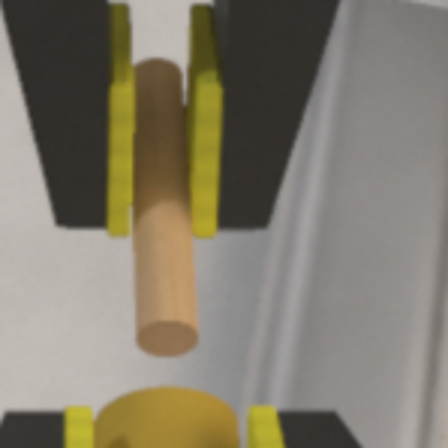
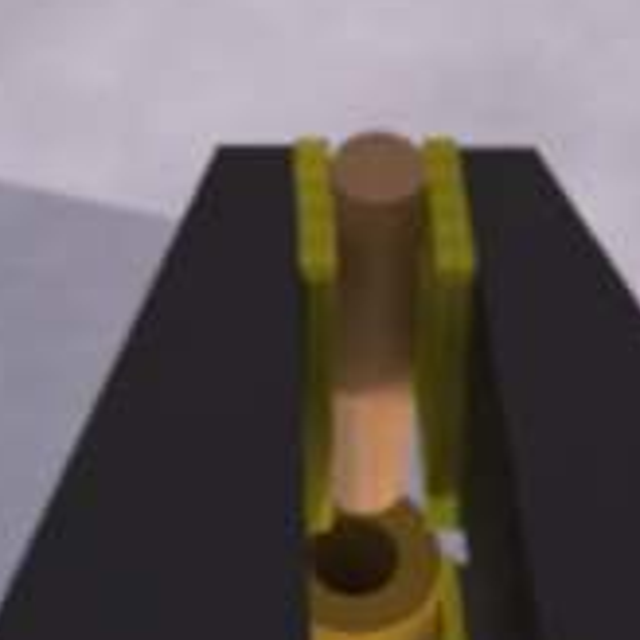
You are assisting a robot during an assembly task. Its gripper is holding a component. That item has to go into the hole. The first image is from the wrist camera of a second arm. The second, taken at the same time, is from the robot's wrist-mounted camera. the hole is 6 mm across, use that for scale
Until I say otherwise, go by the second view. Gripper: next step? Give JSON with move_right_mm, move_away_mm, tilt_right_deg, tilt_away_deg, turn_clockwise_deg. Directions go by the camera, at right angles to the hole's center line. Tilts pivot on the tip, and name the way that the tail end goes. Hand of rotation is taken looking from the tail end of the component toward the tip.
{"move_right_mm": -0.3, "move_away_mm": 0.0, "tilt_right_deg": 1, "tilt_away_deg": 0, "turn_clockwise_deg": 0}
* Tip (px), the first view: [167, 339]
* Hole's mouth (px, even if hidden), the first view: [165, 428]
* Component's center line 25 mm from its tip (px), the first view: [156, 109]
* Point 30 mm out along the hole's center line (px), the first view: [157, 138]
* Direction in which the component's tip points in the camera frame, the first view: [0.00, 0.77, -0.64]
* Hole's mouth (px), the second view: [353, 554]
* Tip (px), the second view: [364, 478]
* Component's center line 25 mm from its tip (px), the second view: [376, 214]
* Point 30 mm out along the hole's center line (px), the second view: [372, 254]
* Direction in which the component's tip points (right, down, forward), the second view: [-0.01, 0.74, 0.68]
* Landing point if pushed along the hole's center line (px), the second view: [359, 554]
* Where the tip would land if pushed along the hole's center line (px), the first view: [170, 428]
